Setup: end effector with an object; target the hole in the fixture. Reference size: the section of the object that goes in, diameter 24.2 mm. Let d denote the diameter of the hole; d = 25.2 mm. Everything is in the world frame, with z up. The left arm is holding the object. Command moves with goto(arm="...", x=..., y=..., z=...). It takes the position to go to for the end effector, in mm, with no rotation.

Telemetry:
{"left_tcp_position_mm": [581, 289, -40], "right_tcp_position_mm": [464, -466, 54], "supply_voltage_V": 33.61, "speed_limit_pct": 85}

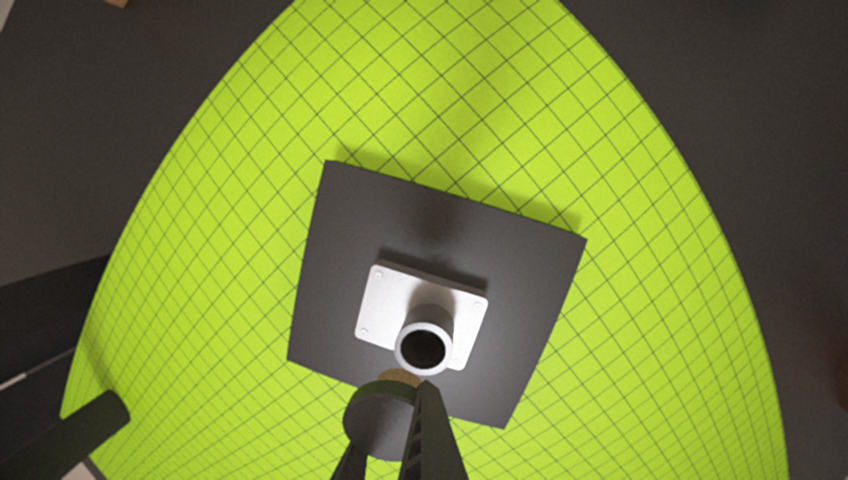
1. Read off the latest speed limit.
85%
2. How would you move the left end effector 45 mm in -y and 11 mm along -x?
goto(arm="left", x=570, y=244, z=-40)
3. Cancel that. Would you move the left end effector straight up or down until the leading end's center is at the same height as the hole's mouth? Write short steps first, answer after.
Now at [581, 289, -40]
Move by [0, 0, -45]
x: 581 + 0 = 581
y: 289 + 0 = 289
z: -40 - 45 = -85
Answer: goto(arm="left", x=581, y=289, z=-85)
